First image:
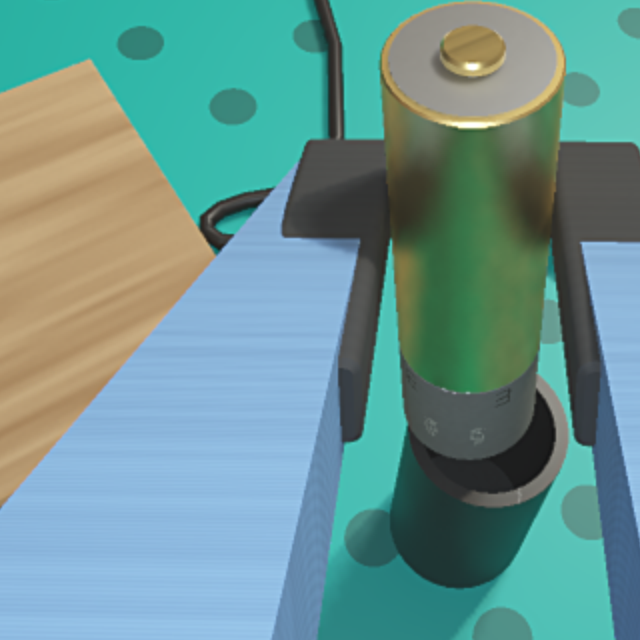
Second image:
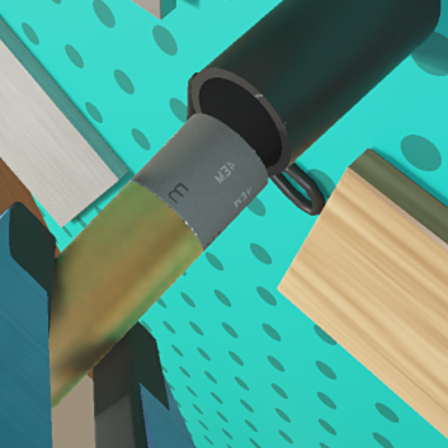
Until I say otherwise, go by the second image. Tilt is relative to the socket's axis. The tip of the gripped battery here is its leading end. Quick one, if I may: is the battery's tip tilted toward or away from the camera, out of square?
Toward
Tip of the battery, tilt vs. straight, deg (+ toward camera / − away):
8°
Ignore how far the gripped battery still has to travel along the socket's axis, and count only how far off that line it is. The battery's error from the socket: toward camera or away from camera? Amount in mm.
Away from camera, 3 mm.
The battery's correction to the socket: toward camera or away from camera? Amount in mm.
Toward camera, 3 mm.
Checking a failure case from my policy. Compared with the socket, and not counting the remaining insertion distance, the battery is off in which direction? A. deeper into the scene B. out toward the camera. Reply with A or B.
A
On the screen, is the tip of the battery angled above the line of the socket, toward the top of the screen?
Yes
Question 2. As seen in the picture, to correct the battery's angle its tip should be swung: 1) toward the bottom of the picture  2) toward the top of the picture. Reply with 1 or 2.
1
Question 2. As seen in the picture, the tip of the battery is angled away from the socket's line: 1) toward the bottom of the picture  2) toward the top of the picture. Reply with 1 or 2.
2
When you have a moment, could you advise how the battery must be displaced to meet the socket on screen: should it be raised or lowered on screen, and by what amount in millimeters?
Raised, 2 mm
